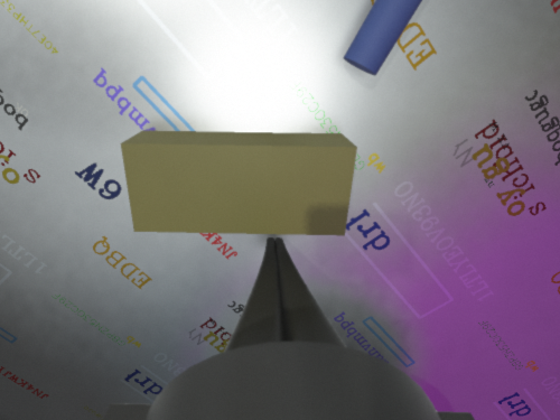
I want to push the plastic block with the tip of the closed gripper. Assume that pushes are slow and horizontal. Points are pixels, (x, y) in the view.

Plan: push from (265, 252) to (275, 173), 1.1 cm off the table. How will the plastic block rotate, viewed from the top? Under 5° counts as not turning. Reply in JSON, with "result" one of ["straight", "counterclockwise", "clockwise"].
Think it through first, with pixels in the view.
In the view, it goes mostly up.
The center of mass is at (240, 181).
The push's line passes right of the center of mass.
Pushing up, right of the center of mass, turns it counterclockwise.
Answer: {"result": "counterclockwise"}
